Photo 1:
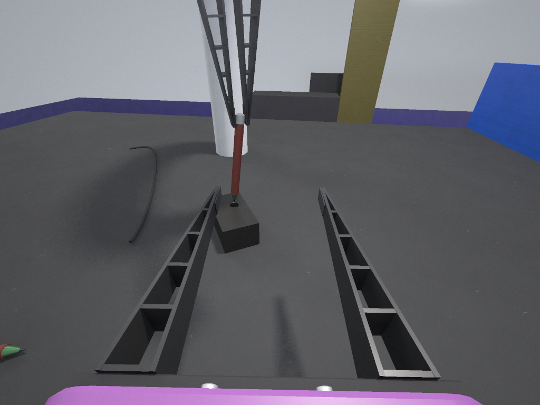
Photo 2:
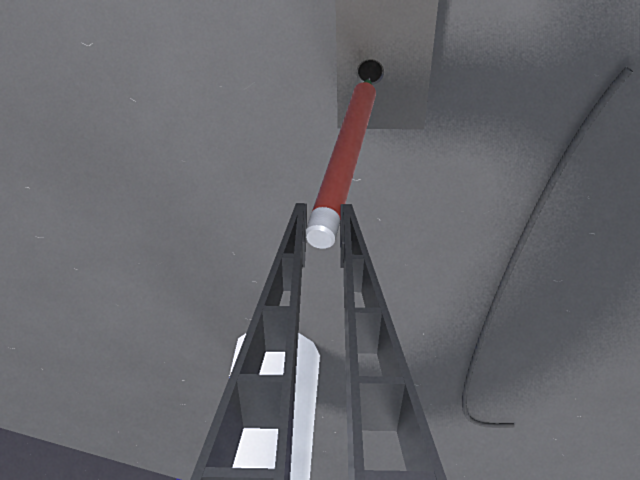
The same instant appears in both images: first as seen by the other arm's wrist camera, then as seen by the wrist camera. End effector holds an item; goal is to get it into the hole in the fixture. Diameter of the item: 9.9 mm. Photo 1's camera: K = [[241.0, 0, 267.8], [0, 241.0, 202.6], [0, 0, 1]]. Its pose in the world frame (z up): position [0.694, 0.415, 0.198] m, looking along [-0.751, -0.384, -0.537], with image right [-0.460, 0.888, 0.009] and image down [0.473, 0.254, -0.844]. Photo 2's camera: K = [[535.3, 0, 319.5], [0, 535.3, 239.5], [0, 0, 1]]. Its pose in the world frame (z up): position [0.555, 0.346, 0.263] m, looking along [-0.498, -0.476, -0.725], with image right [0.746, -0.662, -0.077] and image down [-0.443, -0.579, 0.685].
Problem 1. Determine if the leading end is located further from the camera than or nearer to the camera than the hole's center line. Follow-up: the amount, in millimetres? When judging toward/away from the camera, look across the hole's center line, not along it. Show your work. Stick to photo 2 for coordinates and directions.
Photo 2: leading end at (369, 79), hole at (370, 72)
Photo 1: leading end at (234, 202), hole at (234, 204)
Let g be the gap along the axis, d the offset away from photo 2's camera, and s the offset to the right in photo 2
s ≈ -0.4 mm
In photo 2 it looks 3.0 mm out along the axis: 0.44 g + 0.9 d = 3.0
In photo 1 it looks 3.2 mm out along the axis: 0.84 g + 0.52 d - 0.13 s = 3.2
Solving: g = 2.4 mm, d = 2.2 mm
=> further, 2.2 mm
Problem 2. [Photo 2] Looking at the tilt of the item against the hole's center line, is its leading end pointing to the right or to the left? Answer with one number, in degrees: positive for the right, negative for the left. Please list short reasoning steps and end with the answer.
Leading end at (369, 79)
50 mm back along its center line: (350, 139)
If it were straight, that would be at (367, 139)
The difference has a component of 17.4 px to the left
At about 2.58 px/mm, that's 17.4 / 2.58 = 6.7 mm
Its back end leans asin(6.7 / 50) = 8° that way, so its leading end points to the right
=> +8
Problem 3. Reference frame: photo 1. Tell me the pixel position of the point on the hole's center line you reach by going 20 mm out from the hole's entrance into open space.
(233, 190)
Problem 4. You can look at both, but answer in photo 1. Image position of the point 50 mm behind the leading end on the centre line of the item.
(236, 165)
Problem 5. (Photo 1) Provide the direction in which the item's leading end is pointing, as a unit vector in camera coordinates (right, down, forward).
[-0.13, 0.87, 0.48]
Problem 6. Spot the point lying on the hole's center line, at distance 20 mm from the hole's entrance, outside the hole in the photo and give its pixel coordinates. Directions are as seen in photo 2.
(369, 93)
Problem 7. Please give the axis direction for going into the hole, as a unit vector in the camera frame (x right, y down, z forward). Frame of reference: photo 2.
[0.08, -0.68, 0.72]
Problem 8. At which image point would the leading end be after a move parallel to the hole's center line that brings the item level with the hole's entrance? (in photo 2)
(369, 76)
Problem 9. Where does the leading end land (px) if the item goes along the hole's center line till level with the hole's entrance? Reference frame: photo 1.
(234, 203)
